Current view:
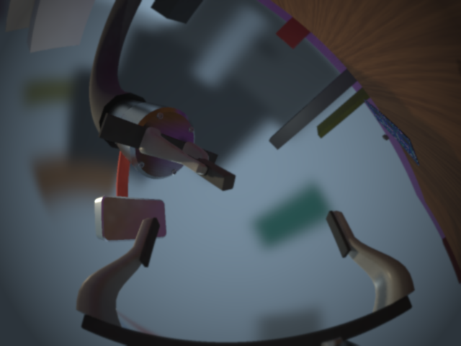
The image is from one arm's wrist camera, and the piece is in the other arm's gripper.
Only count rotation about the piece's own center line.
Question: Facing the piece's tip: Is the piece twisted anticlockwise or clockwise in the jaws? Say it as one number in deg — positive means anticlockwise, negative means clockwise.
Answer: 19
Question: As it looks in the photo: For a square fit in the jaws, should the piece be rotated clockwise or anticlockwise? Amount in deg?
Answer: clockwise, 19 deg
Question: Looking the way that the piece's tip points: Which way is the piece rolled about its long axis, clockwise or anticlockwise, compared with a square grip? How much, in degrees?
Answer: clockwise, 19 deg
